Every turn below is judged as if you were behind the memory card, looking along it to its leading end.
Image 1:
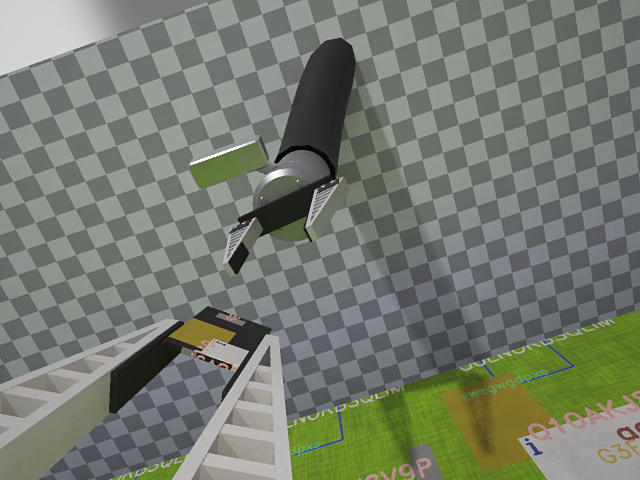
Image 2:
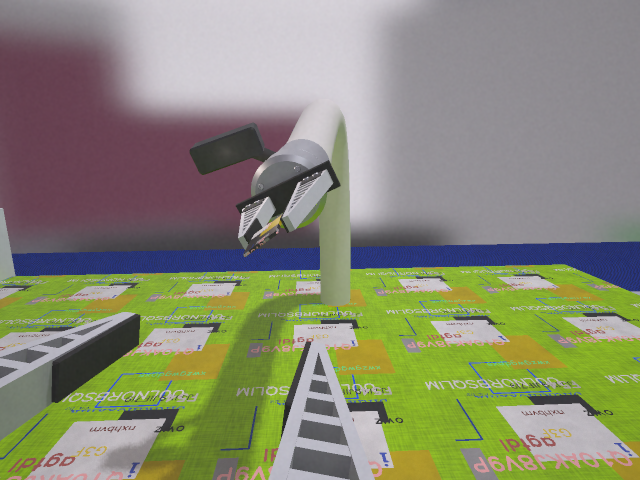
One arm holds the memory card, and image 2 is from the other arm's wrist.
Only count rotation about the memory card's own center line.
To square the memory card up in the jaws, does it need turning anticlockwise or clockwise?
anticlockwise
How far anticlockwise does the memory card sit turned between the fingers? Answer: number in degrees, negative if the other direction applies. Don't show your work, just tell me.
-11
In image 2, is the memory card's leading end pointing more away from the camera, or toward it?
toward
